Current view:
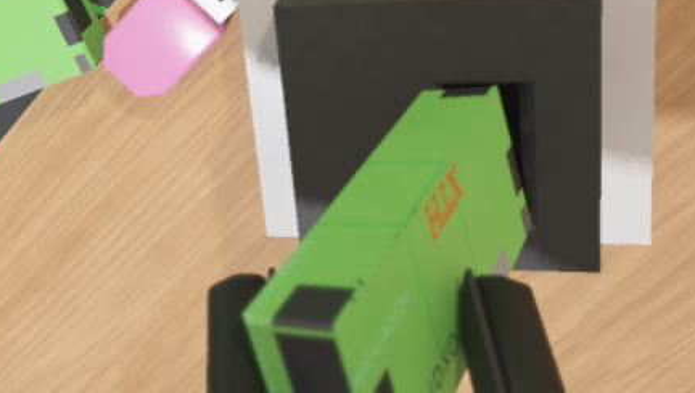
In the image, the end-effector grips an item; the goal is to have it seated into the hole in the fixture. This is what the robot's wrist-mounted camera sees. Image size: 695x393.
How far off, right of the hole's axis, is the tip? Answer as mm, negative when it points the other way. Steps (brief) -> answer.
Tip at [477, 156], hole at [485, 157]
Gap along the axis ≈ 7.2 mm
Pushed straight in, it lands at [476, 134]
Its miss has a component of 7.7 px left
Scale that way ≈ 6.43 px/mm
Offset = 7.7 / 6.43 = 1.2 mm
=> -1.2
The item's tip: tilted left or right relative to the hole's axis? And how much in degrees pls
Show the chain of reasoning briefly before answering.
Tip at [477, 156]
50 mm back along its center line: [346, 372]
If it were straight, that would be at [491, 388]
The difference has a component of 147.3 px left
At about 9.61 px/mm, that's 147.3 / 9.61 = 15.3 mm
Its rear end leans asin(15.3 / 50) = 18° that way, so its tip points right
=> right, 18°
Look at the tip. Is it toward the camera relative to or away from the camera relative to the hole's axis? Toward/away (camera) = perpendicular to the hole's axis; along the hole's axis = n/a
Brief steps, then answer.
Tip at [477, 156], hole at [485, 157]
Gap along the axis ≈ 7.2 mm
Pushed straight in, it lands at [476, 134]
Its miss has a component of 22.6 px toward the camera
Scale that way ≈ 5.59 px/mm
Offset = 22.6 / 5.59 = 4.0 mm
=> toward
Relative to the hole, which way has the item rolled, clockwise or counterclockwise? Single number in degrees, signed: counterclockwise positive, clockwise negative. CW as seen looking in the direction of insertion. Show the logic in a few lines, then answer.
Across its tip, its midline runs from [445, 157] to [511, 155]
Matched to the hole, that would run from [444, 151] to [512, 161]
So it's rolled about 11° counterclockwise
=> 11
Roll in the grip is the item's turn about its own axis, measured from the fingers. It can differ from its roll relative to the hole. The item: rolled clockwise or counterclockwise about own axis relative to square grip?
counterclockwise
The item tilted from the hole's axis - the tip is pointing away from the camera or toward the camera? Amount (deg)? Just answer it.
toward, 1°
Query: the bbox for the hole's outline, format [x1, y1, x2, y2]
[438, 84, 531, 226]
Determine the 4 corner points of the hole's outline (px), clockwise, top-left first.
[438, 86], [528, 84], [531, 226], [445, 224]
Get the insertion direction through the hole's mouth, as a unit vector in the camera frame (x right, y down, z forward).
[0.23, -0.32, 0.92]
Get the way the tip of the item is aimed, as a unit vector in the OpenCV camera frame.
[0.51, -0.34, 0.79]
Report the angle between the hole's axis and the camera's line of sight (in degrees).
28°
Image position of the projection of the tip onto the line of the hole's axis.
[487, 179]
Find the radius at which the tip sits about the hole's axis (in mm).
4.2 mm
